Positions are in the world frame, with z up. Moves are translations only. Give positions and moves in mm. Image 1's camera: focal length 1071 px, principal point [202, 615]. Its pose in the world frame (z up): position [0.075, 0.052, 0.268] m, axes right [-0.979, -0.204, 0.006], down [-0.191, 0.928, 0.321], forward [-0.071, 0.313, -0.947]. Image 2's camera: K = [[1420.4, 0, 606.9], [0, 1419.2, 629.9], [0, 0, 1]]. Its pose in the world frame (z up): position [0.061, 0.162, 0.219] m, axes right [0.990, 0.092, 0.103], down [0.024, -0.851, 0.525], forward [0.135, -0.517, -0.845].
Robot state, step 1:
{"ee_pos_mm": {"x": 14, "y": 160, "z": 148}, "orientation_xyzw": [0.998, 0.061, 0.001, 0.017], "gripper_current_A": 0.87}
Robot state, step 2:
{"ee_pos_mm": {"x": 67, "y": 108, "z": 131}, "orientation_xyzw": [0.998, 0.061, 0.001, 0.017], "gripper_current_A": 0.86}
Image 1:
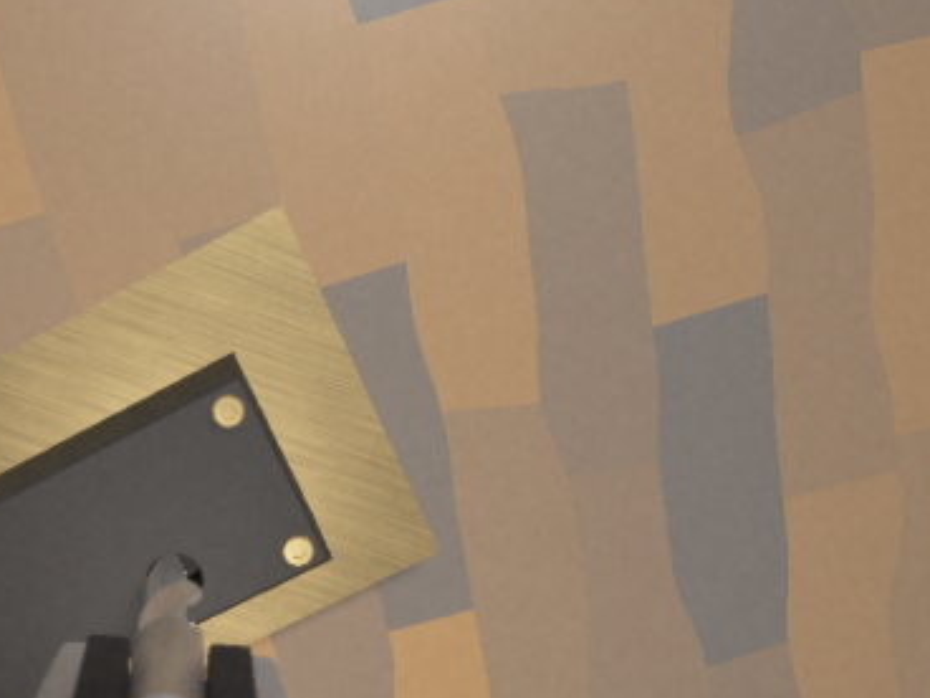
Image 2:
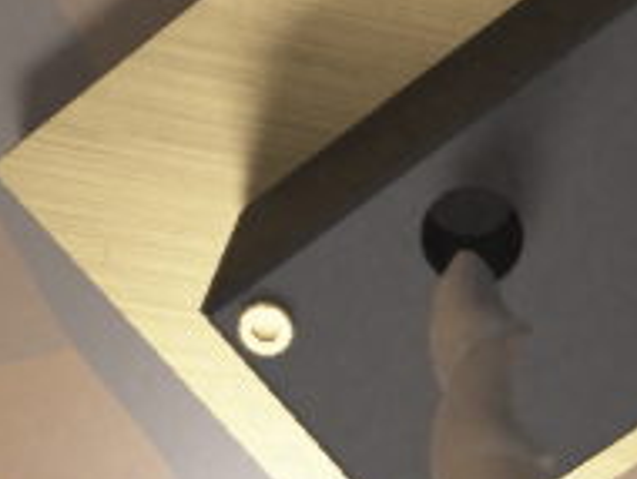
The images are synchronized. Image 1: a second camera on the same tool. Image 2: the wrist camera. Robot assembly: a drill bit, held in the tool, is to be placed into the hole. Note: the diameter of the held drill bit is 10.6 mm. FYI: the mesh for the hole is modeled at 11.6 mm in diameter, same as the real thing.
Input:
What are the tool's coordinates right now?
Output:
{"x": 67, "y": 108, "z": 131}
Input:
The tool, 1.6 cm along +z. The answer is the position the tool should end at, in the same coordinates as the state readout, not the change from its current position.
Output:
{"x": 67, "y": 108, "z": 147}
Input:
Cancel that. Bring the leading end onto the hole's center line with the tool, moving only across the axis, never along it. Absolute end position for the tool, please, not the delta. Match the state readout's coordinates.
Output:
{"x": 66, "y": 111, "z": 131}
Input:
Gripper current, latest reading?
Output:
0.86 A
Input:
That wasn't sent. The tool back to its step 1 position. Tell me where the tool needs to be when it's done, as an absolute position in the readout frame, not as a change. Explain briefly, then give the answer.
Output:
Now at {"x": 67, "y": 108, "z": 131}
Move by {"x": -53, "y": 52, "z": 17}
x: 67 - 53 = 14
y: 108 + 52 = 160
z: 131 + 17 = 148
=> {"x": 14, "y": 160, "z": 148}
